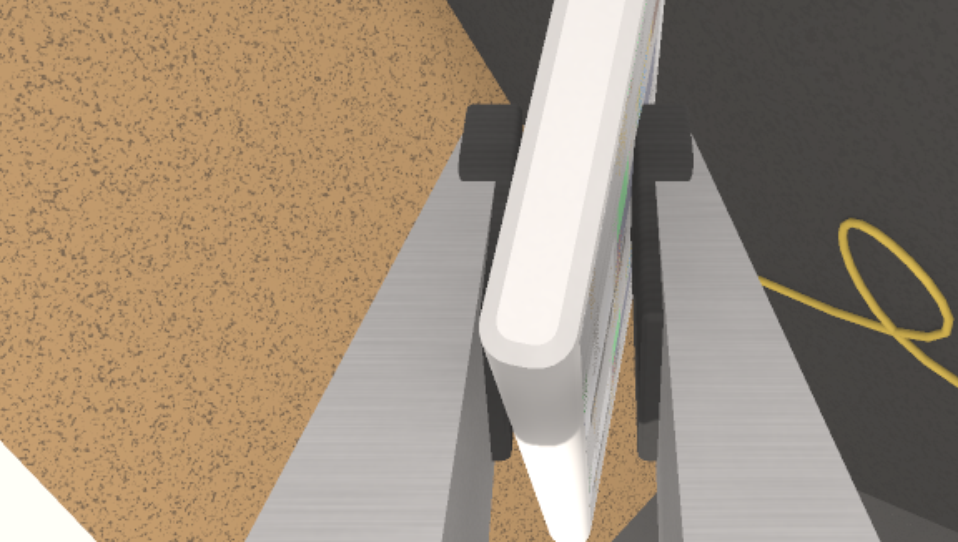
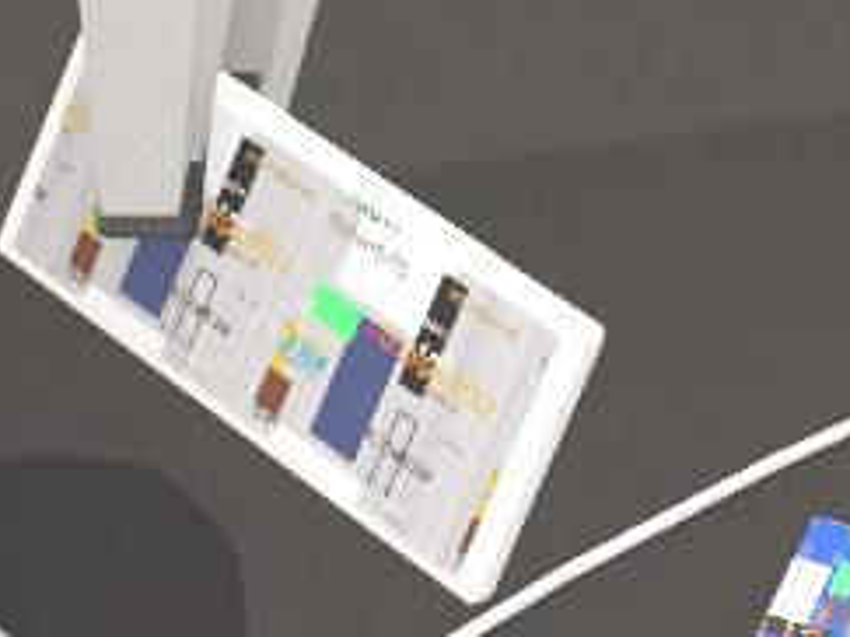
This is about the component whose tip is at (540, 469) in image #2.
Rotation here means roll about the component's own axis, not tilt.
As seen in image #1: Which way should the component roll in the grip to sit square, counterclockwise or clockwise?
counterclockwise

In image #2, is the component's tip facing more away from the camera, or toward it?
toward

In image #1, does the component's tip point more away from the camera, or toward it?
away
